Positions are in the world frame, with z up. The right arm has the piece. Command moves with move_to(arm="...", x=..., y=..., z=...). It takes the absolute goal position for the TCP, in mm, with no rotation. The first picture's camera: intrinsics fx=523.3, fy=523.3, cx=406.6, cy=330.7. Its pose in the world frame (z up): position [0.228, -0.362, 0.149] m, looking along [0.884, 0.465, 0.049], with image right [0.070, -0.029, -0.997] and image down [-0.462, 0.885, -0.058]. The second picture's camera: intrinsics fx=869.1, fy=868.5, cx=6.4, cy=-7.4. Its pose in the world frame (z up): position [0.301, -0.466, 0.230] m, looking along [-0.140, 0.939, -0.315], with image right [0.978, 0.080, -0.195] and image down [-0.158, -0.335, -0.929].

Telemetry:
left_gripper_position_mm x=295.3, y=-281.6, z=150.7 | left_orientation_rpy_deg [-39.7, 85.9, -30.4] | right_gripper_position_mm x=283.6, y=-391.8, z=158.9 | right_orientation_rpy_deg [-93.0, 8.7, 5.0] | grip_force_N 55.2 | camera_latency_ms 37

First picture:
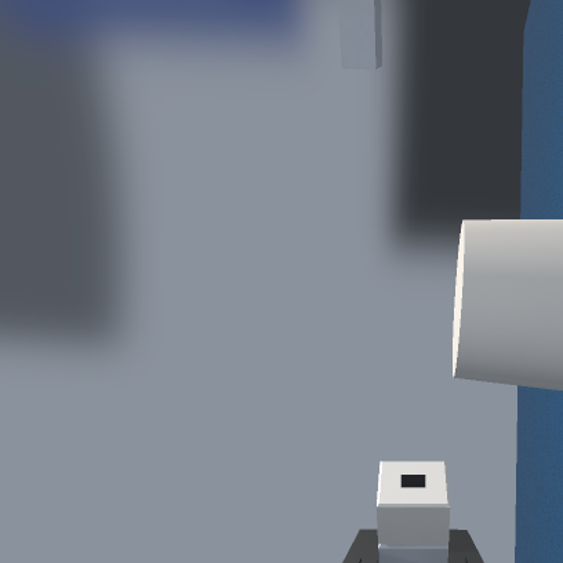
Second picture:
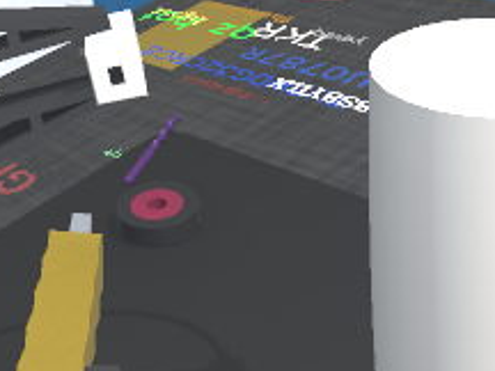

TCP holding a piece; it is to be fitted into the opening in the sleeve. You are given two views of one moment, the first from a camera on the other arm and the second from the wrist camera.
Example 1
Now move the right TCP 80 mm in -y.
move_to(arm="right", x=283.6, y=-471.8, z=158.9)

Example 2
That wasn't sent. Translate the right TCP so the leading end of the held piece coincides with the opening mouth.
move_to(arm="right", x=289.7, y=-328.8, z=151.7)
